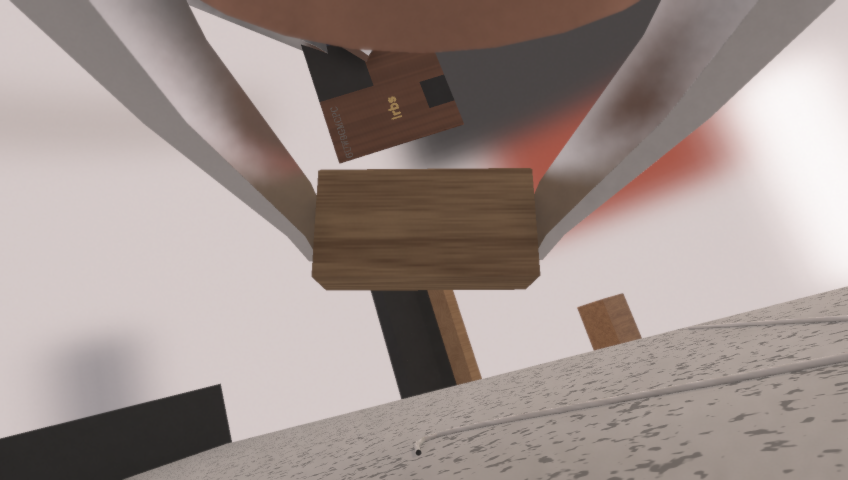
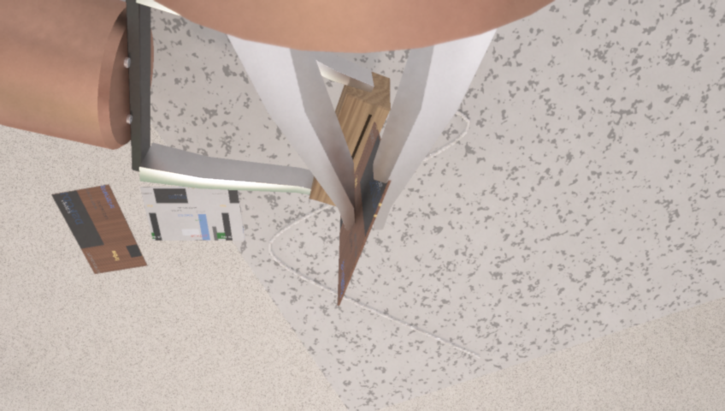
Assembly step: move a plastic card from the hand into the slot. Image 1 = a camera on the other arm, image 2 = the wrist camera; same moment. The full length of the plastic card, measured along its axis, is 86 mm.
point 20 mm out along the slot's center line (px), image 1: [412, 140]
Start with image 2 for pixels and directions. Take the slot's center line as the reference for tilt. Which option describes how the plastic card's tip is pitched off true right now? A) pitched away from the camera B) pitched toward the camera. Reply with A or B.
A
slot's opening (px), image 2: [353, 154]
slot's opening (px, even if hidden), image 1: [412, 185]
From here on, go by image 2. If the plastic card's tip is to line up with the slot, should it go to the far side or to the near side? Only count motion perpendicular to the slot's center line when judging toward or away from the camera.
far side
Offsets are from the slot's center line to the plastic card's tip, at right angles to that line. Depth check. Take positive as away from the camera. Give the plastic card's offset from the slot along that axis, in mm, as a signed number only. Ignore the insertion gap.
-3.7
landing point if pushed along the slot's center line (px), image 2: [358, 149]
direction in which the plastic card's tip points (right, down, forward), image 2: [-0.03, -0.40, 0.92]
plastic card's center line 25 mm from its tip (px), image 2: [358, 184]
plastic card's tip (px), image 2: [357, 169]
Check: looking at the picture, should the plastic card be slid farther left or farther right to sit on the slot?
Farther left
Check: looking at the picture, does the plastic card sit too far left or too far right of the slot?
Too far right
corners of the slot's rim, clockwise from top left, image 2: [368, 114], [371, 115], [341, 188], [338, 187]
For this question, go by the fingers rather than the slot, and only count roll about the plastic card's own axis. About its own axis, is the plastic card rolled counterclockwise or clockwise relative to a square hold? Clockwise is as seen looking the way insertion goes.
clockwise
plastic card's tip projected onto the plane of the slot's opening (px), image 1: [401, 187]
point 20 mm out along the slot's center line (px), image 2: [351, 174]
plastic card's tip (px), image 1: [402, 143]
